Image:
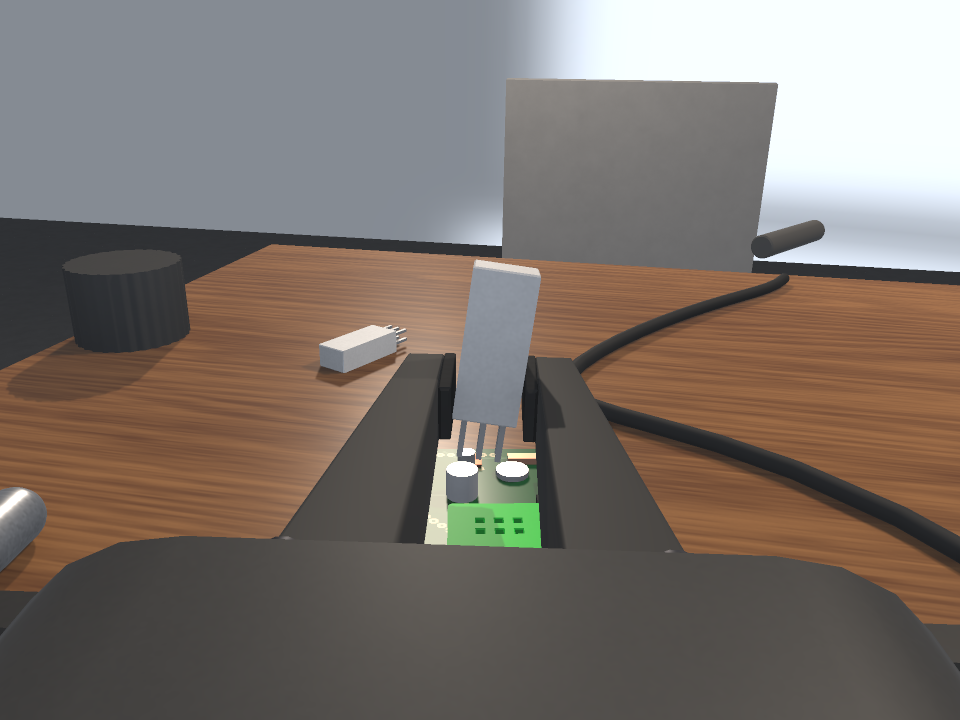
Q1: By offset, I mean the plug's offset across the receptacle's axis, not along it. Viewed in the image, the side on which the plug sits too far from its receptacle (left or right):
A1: Left

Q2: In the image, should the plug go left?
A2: No

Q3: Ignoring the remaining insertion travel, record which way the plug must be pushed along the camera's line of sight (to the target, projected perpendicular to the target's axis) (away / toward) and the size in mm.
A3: Toward, 5.7 mm

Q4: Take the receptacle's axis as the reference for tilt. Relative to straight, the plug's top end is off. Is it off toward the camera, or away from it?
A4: away

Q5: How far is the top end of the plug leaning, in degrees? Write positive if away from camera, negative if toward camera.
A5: +4.7°

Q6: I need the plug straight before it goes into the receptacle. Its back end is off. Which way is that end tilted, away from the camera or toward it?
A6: Away from the camera.

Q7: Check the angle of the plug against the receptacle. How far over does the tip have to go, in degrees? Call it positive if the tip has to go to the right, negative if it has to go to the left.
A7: +7.2°

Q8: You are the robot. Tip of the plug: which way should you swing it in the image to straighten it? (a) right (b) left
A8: a

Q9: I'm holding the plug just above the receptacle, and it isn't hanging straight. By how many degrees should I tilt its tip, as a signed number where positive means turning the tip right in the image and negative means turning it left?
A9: 7.2°
